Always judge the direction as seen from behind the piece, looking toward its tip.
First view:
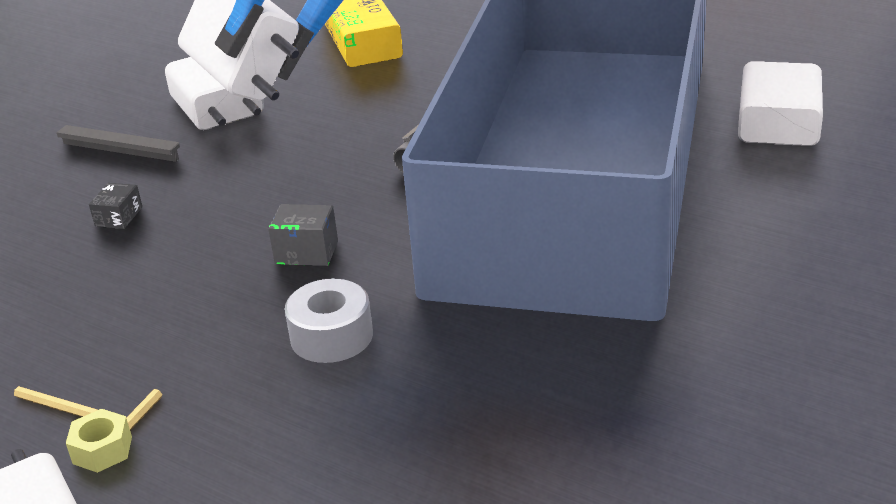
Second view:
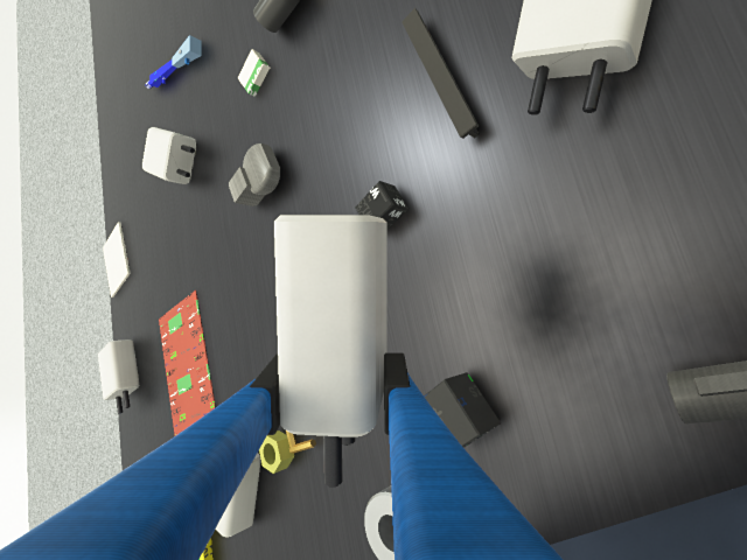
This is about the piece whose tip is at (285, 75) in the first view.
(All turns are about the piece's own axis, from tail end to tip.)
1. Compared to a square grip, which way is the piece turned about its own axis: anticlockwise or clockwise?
clockwise

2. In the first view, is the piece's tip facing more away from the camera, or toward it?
toward
